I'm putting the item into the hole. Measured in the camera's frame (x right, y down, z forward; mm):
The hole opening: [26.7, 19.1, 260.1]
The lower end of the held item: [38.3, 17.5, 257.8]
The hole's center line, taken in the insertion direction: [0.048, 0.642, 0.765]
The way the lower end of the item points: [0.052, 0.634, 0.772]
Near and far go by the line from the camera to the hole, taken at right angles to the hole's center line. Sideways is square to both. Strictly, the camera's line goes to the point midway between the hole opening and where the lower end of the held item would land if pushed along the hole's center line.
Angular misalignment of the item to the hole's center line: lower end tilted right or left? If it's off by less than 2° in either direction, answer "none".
none

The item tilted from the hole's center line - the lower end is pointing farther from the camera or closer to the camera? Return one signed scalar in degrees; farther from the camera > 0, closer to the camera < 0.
1

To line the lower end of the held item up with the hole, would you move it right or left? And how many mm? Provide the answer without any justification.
Left, 12 mm
